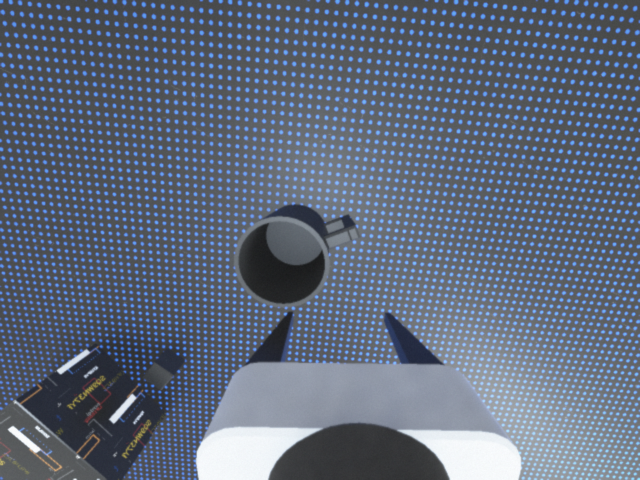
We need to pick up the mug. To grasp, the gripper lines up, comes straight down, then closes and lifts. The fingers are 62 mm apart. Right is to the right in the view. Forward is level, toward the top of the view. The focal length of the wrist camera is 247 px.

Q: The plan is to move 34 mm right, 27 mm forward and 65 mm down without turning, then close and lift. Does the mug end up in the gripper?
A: No

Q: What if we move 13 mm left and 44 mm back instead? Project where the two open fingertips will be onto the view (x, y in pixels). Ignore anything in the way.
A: [277, 370] and [362, 371]

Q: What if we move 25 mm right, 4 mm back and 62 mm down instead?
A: [328, 284] and [395, 285]

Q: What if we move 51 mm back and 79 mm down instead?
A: [304, 319] and [363, 319]

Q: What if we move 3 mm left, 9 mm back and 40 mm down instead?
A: [296, 300] and [369, 301]

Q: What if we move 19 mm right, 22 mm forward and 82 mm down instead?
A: [322, 251] and [385, 251]

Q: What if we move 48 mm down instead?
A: [300, 286] and [371, 287]

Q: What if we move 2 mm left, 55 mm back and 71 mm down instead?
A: [301, 327] and [363, 328]

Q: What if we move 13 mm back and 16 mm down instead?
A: [296, 319] and [378, 320]
